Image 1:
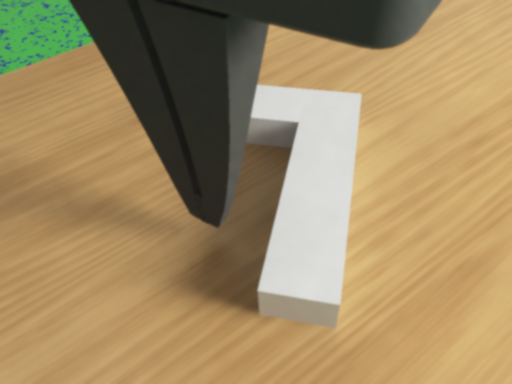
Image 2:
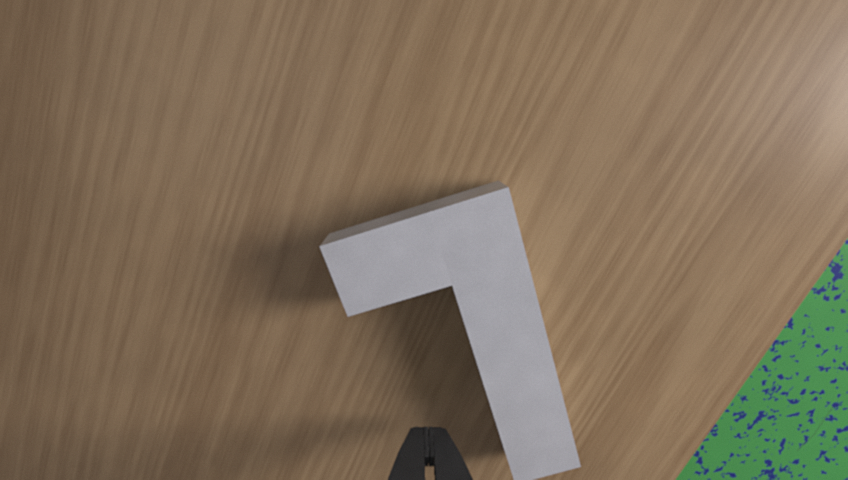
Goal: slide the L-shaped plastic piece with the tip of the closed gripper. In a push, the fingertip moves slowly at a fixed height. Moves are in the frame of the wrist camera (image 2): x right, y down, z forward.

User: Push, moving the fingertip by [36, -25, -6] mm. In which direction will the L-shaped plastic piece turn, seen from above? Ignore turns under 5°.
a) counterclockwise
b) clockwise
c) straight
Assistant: a
